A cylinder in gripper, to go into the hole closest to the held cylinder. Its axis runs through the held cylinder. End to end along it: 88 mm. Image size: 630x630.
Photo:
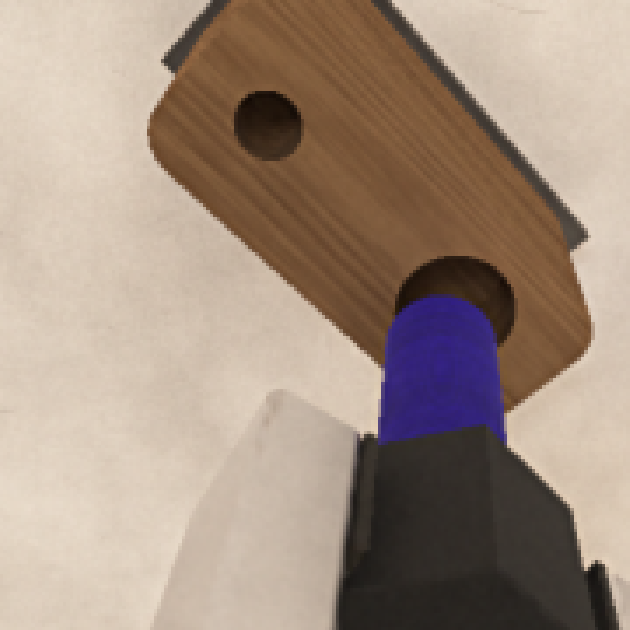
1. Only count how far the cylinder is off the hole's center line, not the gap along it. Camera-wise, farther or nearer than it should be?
Farther
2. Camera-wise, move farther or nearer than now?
Nearer
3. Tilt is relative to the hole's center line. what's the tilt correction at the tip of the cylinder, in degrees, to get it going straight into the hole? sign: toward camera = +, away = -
+4°
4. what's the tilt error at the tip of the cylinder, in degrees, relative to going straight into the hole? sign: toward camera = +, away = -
-4°
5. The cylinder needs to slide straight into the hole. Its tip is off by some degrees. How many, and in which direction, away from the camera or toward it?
4 degrees, away from the camera.
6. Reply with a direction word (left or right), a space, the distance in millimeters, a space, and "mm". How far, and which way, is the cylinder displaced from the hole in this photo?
left 3.1 mm
